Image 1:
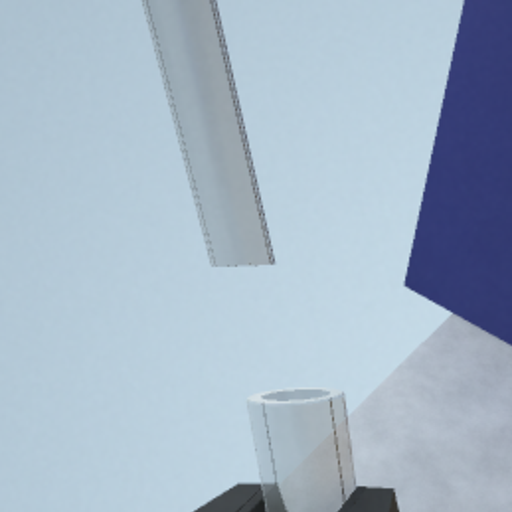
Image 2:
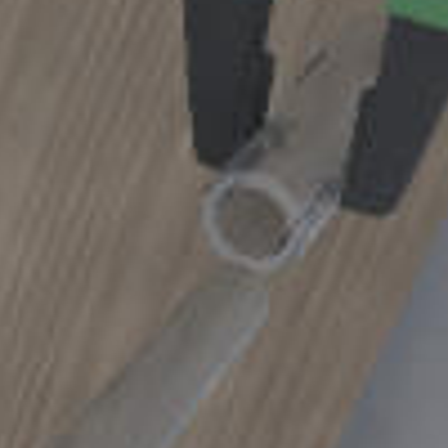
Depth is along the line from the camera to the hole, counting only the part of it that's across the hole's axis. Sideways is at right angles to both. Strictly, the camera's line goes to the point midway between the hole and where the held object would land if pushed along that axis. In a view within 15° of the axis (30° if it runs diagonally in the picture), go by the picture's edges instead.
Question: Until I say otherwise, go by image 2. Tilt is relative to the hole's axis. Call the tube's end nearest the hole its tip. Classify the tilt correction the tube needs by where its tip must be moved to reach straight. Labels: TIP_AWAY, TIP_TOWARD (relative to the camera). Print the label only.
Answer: TIP_TOWARD
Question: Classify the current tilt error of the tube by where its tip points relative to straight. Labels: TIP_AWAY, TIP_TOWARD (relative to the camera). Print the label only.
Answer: TIP_AWAY
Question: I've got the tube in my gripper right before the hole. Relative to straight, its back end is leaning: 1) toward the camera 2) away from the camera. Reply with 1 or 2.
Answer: 1
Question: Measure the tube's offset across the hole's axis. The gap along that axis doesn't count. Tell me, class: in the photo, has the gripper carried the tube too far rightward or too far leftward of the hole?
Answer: It has carried it too far rightward.
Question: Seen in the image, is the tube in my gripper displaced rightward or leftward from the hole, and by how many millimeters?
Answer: Rightward, 5 mm
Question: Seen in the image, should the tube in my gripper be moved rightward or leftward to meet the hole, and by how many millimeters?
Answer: Leftward, 5 mm
